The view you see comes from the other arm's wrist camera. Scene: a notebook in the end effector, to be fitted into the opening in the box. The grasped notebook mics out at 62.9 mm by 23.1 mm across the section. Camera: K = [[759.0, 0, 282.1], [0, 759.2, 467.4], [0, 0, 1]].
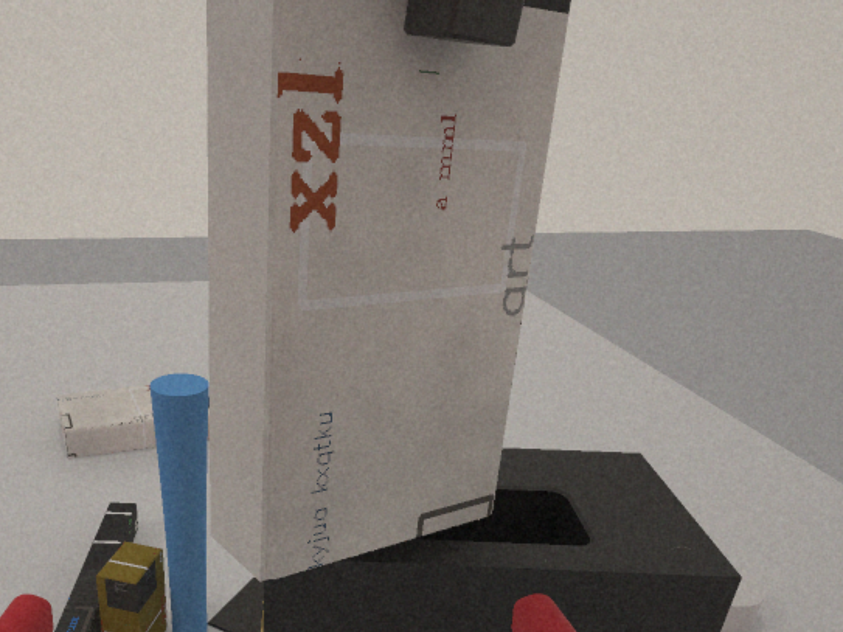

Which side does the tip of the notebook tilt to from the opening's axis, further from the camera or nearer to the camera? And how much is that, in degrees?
6 degrees nearer
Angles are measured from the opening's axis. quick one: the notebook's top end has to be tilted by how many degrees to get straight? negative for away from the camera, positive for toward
+6°
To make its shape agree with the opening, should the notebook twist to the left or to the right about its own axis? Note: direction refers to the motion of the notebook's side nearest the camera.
Left
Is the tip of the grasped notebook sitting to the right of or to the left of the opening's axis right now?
Left
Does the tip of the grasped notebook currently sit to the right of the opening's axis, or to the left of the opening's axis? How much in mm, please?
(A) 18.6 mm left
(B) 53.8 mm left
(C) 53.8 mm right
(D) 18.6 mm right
A
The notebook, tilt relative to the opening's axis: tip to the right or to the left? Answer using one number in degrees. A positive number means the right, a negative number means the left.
+1
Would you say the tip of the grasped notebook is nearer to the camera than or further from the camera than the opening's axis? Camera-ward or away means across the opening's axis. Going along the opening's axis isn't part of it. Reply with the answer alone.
Nearer
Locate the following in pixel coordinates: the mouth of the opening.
[443, 509]
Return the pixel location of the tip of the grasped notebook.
[358, 523]
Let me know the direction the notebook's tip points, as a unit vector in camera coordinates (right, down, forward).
[-0.03, 0.92, 0.39]
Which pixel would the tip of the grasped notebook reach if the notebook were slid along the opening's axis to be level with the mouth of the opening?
[358, 534]
